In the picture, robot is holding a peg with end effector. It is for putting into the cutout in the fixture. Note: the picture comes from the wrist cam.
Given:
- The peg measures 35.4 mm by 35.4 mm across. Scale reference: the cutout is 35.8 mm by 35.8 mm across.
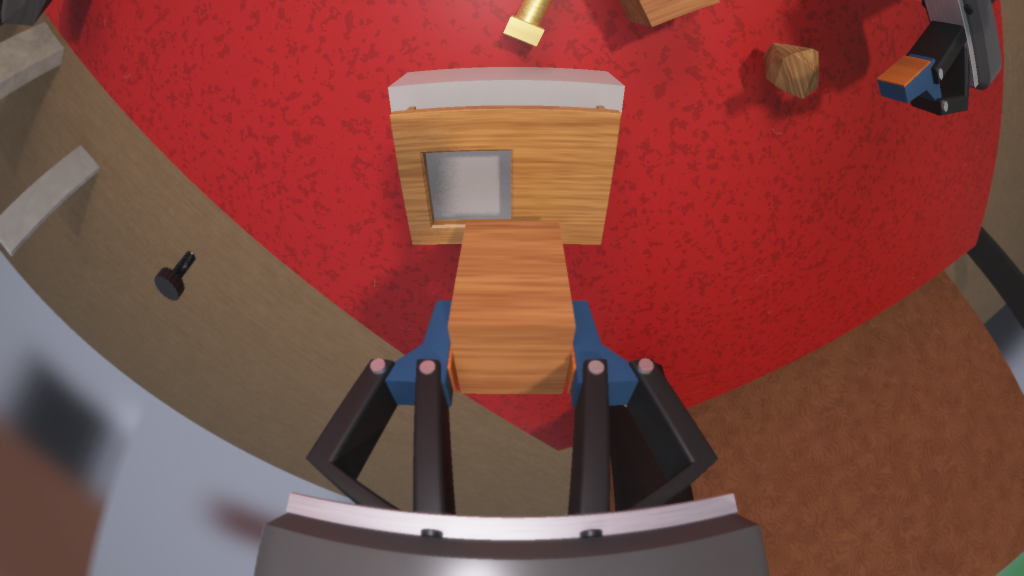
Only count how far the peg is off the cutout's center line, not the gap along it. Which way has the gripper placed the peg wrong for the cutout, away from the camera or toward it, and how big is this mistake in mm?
Away from the camera, 17.6 mm.
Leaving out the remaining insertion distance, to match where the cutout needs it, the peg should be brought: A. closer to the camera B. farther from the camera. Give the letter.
A
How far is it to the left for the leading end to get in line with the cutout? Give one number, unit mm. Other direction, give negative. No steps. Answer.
20.7
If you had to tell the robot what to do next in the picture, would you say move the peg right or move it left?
I'd say move it left.
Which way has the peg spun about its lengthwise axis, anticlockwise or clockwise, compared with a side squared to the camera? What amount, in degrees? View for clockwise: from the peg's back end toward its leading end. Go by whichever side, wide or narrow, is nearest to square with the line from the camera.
0.3 degrees anticlockwise
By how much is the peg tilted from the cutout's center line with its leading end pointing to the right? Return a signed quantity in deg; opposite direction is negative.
0.1
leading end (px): (512, 256)
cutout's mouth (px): (468, 190)
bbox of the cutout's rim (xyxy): [422, 151, 511, 226]
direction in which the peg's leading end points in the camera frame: [0.00, -0.69, 0.72]
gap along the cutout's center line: 20.4 mm
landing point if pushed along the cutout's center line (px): (512, 228)
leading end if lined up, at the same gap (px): (463, 216)
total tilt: 0.4 degrees
